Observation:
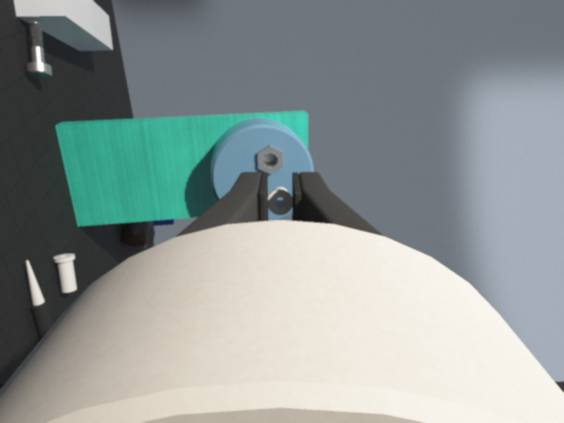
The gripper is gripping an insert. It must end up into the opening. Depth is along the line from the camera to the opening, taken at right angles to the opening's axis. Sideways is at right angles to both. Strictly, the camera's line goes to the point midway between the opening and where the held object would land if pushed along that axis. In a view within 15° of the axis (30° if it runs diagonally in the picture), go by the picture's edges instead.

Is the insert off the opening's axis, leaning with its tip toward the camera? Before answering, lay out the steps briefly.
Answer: Tip at (280, 195)
10 mm back along its center line: (280, 199)
If it were straight, that would be at (283, 203)
The difference has a component of 5.1 px toward the camera
At about 2.21 px/mm, that's 5.1 / 2.21 = 2.3 mm
Its rear end leans asin(2.3 / 10) = 13° that way, so its tip points away from the camera
=> no
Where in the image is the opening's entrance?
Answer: (270, 160)
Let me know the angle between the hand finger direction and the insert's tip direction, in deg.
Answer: 11
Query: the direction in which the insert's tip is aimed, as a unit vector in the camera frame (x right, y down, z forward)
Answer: [0.00, -0.18, 0.98]
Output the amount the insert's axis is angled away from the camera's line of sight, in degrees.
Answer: 8
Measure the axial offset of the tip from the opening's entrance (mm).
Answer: 60.9
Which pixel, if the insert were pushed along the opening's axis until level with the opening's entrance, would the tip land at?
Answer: (265, 160)
